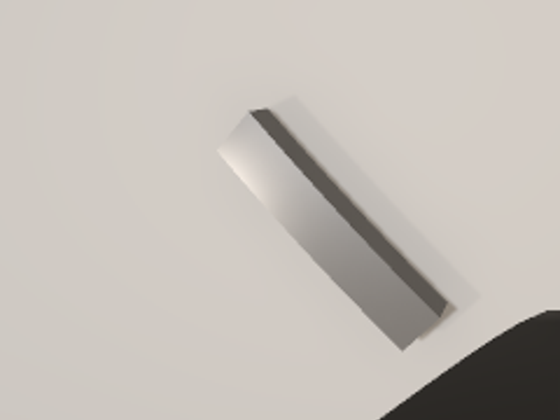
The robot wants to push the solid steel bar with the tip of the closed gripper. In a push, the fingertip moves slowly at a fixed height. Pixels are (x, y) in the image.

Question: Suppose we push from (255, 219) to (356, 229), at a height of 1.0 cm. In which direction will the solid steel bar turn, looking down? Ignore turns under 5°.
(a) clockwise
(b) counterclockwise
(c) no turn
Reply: a
